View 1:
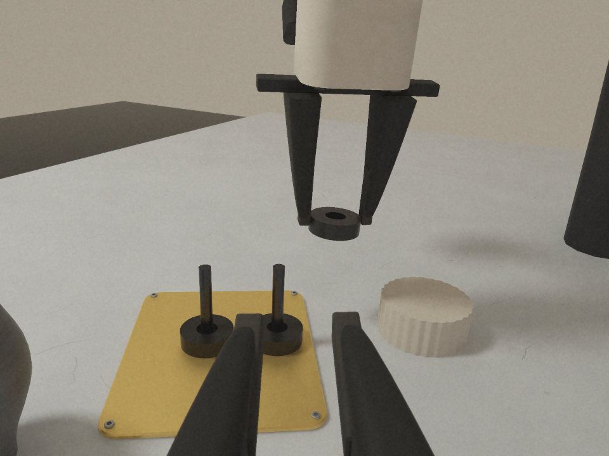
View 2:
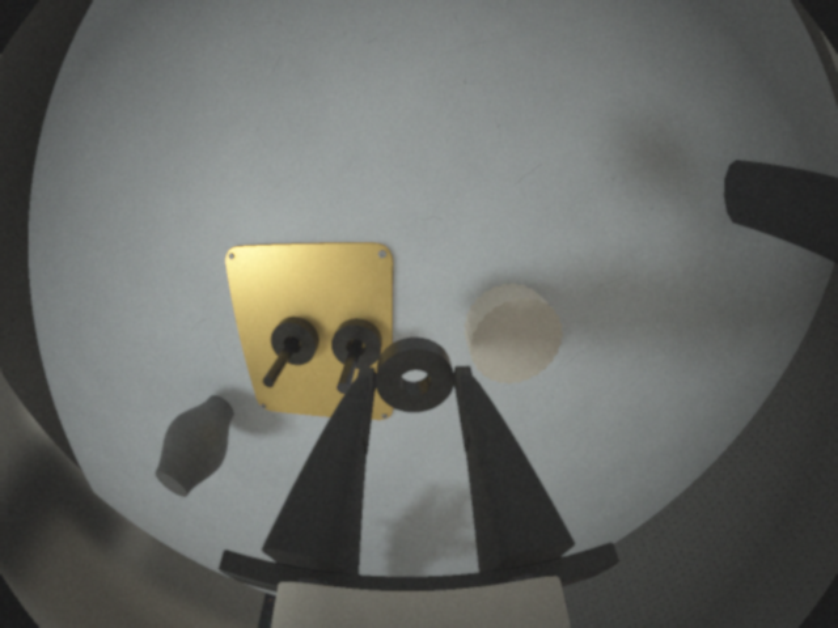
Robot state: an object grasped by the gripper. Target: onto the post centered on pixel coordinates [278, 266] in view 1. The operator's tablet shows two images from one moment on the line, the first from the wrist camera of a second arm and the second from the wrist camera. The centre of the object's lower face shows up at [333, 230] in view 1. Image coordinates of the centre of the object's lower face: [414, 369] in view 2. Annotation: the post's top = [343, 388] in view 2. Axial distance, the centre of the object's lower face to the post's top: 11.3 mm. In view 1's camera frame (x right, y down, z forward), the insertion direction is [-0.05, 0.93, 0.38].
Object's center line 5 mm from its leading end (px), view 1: [334, 222]
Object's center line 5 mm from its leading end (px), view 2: [414, 377]
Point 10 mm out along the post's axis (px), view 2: [338, 403]
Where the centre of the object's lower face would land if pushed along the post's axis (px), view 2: [413, 353]
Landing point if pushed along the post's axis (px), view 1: [332, 250]
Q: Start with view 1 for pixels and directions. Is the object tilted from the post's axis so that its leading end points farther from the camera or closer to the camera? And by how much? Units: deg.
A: 0°
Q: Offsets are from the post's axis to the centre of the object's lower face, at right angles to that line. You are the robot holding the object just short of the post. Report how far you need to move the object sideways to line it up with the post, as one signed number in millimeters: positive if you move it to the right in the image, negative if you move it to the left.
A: -27.3 mm
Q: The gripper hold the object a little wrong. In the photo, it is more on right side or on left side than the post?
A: Right side
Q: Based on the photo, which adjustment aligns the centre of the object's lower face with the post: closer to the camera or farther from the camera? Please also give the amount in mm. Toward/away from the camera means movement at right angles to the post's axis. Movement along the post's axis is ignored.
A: 23.3 mm closer
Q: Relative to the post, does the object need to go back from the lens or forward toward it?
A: Forward toward the lens, 23.3 mm.
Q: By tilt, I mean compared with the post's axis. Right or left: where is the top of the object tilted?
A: right
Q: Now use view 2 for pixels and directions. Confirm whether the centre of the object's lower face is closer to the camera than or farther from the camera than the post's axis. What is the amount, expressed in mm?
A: 24.2 mm closer
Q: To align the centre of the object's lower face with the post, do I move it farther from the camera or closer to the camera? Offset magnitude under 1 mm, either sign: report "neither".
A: Farther
